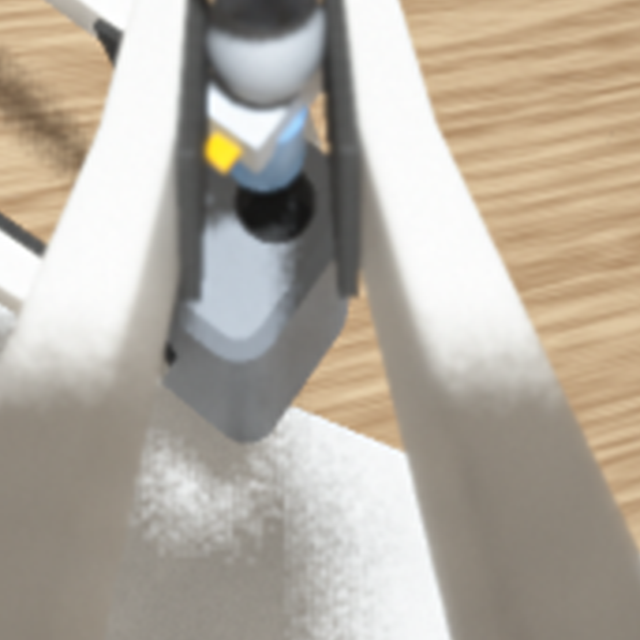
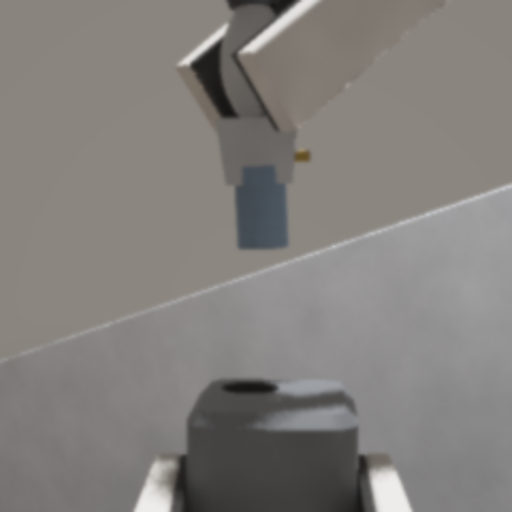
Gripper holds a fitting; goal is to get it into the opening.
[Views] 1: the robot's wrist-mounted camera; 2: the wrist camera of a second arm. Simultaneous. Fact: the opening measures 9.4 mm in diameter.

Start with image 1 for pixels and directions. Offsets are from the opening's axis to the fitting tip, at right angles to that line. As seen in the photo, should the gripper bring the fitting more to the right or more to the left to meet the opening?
It should bring it more to the right.

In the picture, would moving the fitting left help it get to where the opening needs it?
No

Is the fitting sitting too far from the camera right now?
No

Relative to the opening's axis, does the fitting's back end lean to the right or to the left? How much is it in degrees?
right, 1 degree

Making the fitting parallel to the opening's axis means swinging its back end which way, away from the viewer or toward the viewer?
toward

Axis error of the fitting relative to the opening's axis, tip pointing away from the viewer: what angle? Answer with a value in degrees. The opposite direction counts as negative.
-3
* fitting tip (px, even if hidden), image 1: [263, 152]
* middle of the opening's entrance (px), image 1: [275, 202]
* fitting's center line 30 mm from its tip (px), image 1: [265, 35]
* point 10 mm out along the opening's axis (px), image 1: [275, 177]
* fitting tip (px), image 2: [263, 247]
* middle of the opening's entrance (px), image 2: [250, 387]
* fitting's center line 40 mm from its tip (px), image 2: [252, 4]
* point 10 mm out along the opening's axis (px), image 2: [250, 331]
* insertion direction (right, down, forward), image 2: [-0.01, 0.99, 0.15]
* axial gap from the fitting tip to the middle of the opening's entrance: 25 mm
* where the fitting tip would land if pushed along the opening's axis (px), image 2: [262, 387]
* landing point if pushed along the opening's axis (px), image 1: [265, 216]
